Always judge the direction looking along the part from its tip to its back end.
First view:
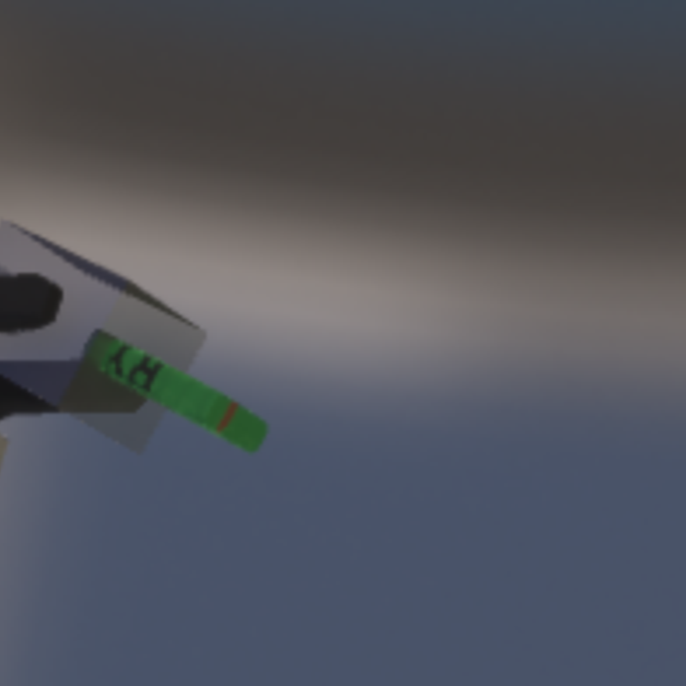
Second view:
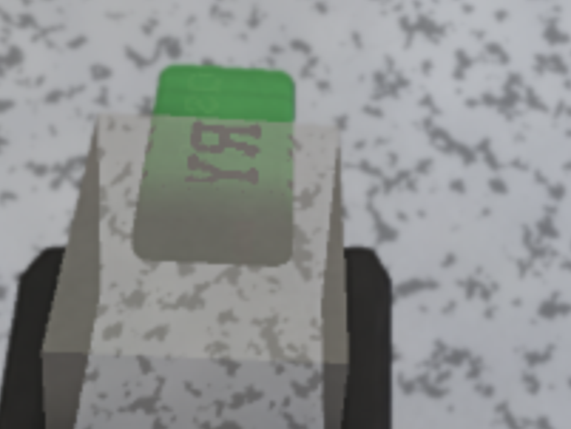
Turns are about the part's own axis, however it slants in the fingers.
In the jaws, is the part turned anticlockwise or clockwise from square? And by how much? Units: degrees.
Anticlockwise, 6°
